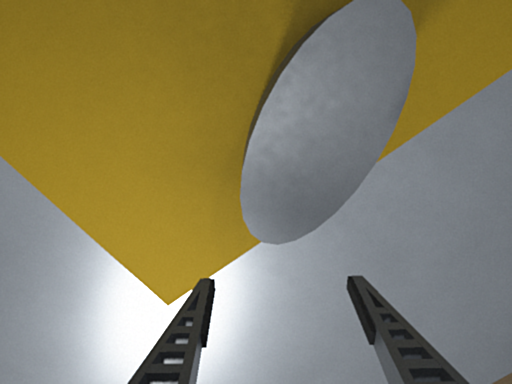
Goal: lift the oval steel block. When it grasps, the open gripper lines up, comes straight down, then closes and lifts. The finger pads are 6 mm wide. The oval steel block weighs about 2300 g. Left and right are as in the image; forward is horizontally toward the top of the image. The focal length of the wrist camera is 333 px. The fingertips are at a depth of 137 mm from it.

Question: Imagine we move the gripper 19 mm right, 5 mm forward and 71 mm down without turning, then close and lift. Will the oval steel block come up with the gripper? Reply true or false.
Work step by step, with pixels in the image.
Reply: Open fingertips: (259, 203) and (348, 202)
Their height above the table: 22 mm
Way in: a finger hits the oval steel block at (259, 214).
Answer: false

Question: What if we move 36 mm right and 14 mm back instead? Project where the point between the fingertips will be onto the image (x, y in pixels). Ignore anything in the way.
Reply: (364, 310)

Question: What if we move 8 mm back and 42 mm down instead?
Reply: (274, 247)
